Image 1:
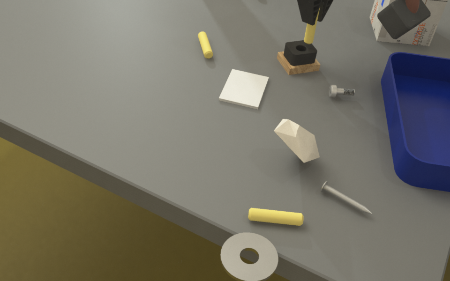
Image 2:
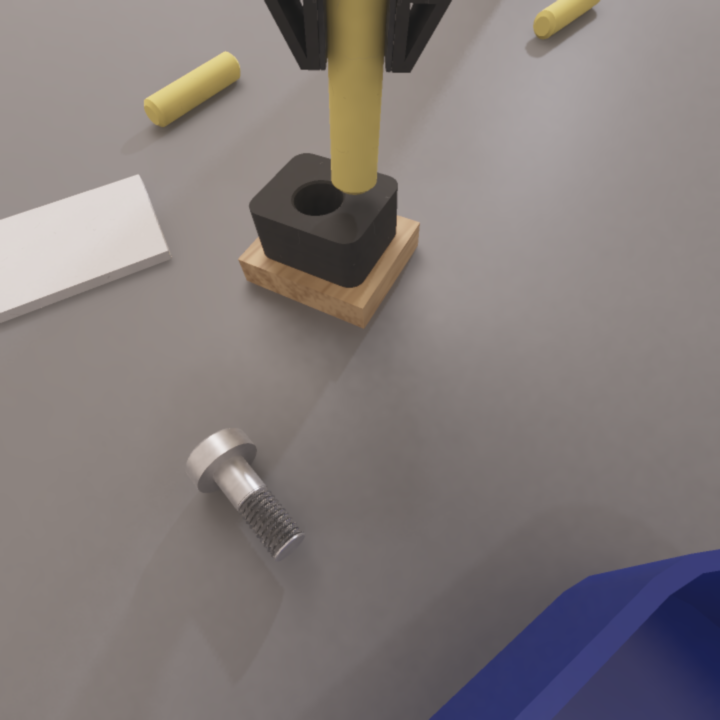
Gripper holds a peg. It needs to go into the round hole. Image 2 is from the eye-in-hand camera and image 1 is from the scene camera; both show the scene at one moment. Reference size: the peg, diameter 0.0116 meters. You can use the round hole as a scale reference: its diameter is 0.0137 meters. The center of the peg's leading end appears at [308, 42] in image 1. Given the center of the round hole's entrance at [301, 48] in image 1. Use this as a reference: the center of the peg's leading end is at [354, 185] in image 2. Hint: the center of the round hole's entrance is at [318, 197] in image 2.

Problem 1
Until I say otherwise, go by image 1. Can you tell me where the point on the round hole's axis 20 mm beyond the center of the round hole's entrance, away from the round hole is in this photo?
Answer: [304, 34]
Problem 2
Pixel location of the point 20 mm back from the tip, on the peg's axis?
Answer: [311, 28]
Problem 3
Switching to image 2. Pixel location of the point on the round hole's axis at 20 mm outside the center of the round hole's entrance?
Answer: [306, 124]
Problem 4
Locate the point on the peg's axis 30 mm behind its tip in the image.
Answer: [356, 50]
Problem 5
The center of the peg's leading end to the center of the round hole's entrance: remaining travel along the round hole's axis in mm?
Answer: 4.7 mm
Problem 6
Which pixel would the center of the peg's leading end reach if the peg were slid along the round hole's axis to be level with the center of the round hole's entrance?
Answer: [355, 201]
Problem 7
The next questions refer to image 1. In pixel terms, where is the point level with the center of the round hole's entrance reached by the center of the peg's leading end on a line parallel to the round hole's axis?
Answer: [307, 45]
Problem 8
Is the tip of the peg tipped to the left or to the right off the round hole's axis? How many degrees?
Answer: right, 1°
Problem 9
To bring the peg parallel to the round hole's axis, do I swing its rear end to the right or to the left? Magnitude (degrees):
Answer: right, 1°
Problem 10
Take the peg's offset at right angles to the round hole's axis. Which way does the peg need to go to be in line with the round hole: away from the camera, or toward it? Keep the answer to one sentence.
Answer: It needs to go toward the camera.
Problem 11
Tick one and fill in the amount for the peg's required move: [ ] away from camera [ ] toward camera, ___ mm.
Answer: Toward camera, 7.7 mm
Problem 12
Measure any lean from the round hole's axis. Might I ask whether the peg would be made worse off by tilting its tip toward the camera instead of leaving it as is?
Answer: Yes
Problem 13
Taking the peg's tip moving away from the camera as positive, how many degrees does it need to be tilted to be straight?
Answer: 6°
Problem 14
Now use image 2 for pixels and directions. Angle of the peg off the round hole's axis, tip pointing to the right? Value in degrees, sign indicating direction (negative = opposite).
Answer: -5
